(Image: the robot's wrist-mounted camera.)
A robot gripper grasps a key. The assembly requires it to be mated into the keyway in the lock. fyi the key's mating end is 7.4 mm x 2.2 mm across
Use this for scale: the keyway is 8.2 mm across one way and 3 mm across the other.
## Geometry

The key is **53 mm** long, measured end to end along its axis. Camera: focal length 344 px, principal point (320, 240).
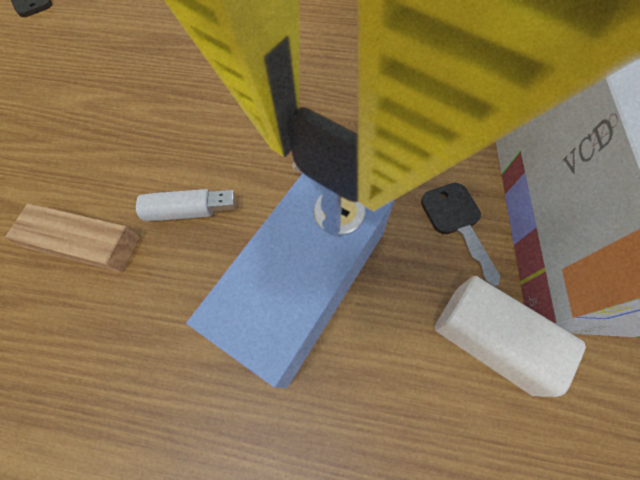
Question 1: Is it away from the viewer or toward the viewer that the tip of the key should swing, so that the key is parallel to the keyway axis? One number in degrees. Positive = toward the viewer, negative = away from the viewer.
-2
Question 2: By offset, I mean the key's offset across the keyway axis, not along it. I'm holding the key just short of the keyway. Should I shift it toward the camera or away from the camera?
I should shift it away from the camera.
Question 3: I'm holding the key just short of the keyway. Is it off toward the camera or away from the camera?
It's off toward the camera.
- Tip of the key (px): (330, 231)
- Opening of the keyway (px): (339, 209)
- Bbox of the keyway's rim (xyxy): [328, 201, 350, 217]
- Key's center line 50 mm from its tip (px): (328, 134)
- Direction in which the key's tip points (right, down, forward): [0.04, 0.44, 0.90]
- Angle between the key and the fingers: 2°
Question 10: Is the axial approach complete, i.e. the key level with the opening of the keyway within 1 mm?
Yes
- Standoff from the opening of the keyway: 0.2 mm
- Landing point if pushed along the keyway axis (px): (330, 231)
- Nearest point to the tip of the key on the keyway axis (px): (339, 209)
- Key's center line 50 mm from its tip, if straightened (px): (330, 141)
